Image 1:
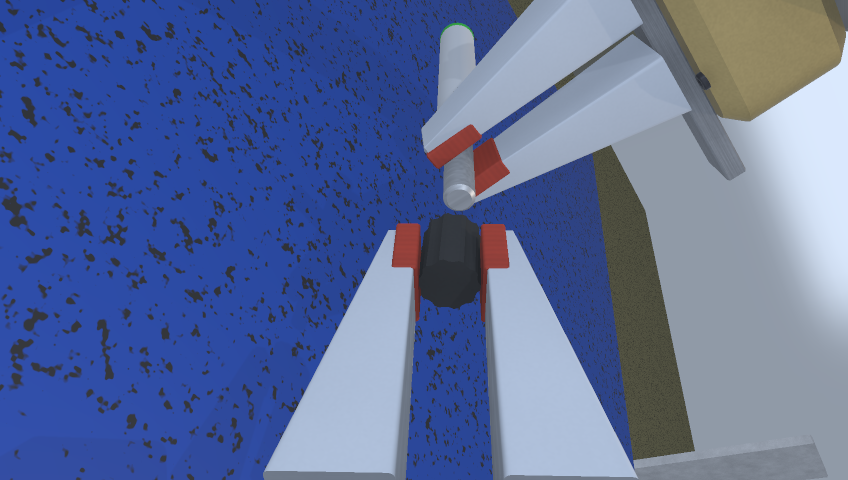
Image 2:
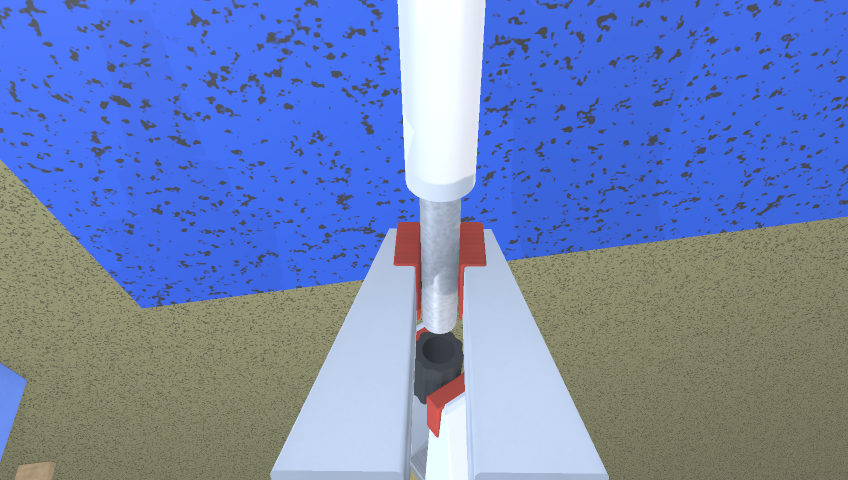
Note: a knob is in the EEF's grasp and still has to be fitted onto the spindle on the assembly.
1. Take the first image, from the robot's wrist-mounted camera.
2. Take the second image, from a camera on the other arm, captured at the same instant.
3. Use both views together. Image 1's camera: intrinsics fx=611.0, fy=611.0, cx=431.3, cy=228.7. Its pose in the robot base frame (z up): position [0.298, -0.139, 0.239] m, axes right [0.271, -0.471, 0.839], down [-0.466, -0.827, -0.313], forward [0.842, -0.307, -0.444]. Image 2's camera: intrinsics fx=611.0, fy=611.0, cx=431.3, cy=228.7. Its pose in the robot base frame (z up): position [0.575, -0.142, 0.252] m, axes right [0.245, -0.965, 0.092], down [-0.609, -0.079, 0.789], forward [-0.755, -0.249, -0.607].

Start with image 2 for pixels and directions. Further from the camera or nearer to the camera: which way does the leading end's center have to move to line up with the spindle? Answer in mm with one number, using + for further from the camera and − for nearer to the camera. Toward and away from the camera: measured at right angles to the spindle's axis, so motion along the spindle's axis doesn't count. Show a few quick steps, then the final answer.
Image 2: leading end at (438, 349), spindle at (439, 322)
Image 1: leading end at (452, 237), spindle at (459, 199)
Let g be the gap along the axis, d the offset away from image 2's camera, and s the offset to the right in image 2
s ≈ -0.3 mm
In image 2 it looks 7.6 mm out along the axis: 0.61 g - 0.8 d = 7.6
In image 1 it looks 9.2 mm out along the axis: 0.56 g + 0.48 d + 0.68 s = 9.2
Solving: g = 15.1 mm, d = 2.0 mm
So: -2.0
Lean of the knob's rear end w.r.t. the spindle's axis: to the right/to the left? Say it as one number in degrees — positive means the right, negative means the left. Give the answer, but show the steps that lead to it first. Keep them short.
Leading end at (438, 349)
10 mm back along its center line: (436, 369)
If it were straight, that would be at (438, 370)
The difference has a component of 2.0 px to the left
At about 3.45 px/mm, that's 2.0 / 3.45 = 0.6 mm
Its rear end leans asin(0.6 / 10) = 3° that way, so its leading end points to the right
So: -3
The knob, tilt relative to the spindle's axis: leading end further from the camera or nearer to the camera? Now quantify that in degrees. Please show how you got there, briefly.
Leading end at (438, 349)
10 mm back along its center line: (436, 369)
If it were straight, that would be at (438, 370)
The difference has a component of 0.4 px further from the camera
At about 2.97 px/mm, that's 0.4 / 2.97 = 0.1 mm
Its rear end leans asin(0.1 / 10) = 1° that way, so its leading end points nearer to the camera
So: nearer, 1 deg
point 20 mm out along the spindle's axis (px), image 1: (460, 246)
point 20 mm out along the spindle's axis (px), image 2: (439, 365)
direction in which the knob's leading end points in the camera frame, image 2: [0.05, -0.71, -0.70]
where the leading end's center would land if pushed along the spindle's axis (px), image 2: (438, 316)
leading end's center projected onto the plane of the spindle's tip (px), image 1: (452, 202)
